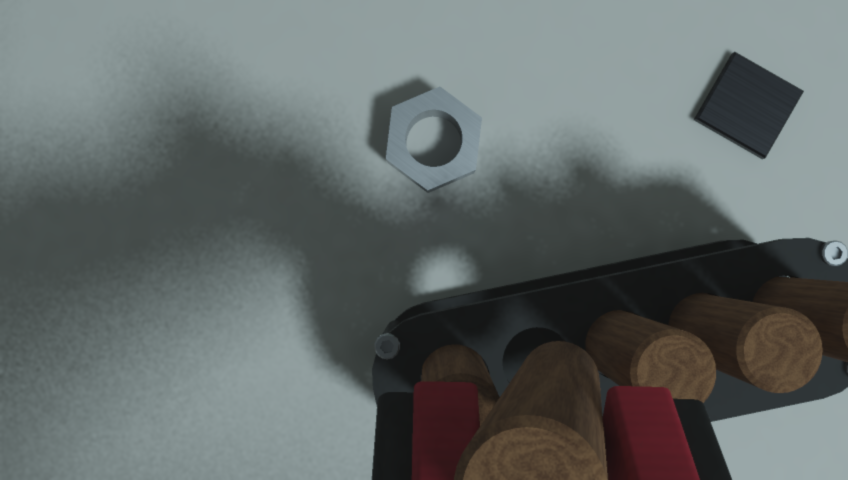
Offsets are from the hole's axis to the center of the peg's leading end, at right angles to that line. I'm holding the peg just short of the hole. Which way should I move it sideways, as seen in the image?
Left.

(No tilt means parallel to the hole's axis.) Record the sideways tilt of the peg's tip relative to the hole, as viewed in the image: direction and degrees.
Right, 10°

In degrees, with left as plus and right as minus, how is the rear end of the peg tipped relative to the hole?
+10°

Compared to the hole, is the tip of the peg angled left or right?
Right.
